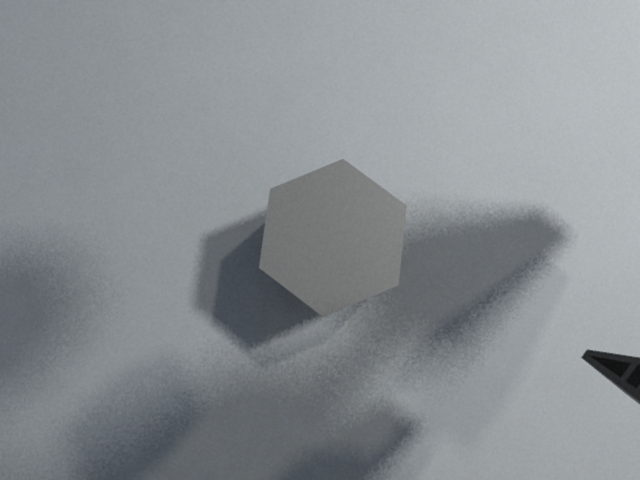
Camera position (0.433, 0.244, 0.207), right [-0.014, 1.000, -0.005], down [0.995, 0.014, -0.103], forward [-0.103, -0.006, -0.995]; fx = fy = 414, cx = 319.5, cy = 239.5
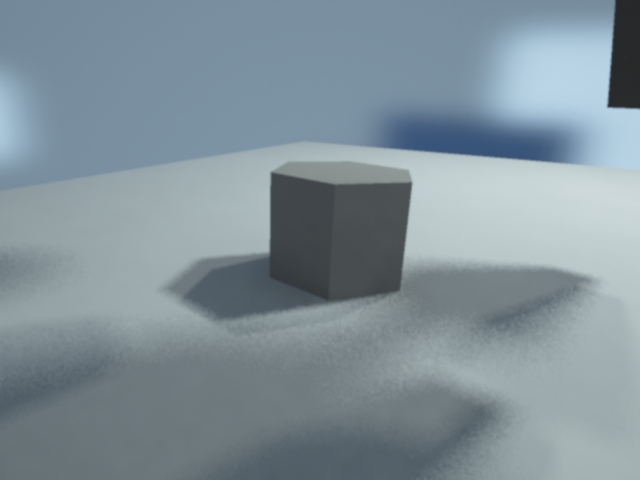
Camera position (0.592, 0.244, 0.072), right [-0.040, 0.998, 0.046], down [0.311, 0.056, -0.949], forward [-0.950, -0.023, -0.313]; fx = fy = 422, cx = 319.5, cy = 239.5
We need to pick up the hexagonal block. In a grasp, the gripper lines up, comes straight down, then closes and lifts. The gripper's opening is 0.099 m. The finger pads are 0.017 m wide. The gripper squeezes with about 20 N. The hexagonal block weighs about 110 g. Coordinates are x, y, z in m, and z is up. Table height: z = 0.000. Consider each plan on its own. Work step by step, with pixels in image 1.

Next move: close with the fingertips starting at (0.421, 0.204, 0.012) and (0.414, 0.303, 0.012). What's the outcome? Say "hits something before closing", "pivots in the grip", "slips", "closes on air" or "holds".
Open fingertips: (238, 255) and (447, 244)
Their height above the table: 0.012 m
Way in: clear.
The fingers overlap it by 0.033 m from their tips.
Width at the pads: 0.057 m
Once gripped, the pads press on it head-on.
Weight: about 110 g
Center of mass: (332, 241), 0.003 m horizontally from the middle of where it's gripped
The pads can hold that.
Answer: holds

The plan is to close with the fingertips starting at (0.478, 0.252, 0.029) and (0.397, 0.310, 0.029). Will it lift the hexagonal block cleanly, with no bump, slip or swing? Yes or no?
Open fingertips: (339, 391) and (474, 203)
Their height above the table: 0.029 m
Way in: clear.
The fingers overlap it by 0.016 m from their tips.
They only catch its edge, so the first finger pushes it aside.
Answer: No
